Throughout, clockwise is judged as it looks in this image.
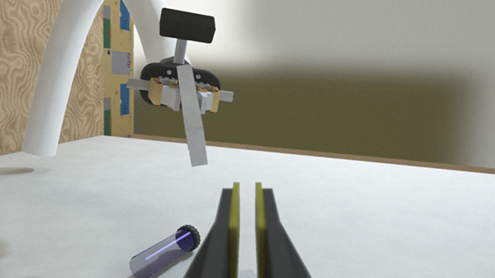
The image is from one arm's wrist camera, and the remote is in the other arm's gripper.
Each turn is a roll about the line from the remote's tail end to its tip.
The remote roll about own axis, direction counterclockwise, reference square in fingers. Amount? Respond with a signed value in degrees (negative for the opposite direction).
19
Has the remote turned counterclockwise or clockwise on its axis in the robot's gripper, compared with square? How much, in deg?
counterclockwise, 19°
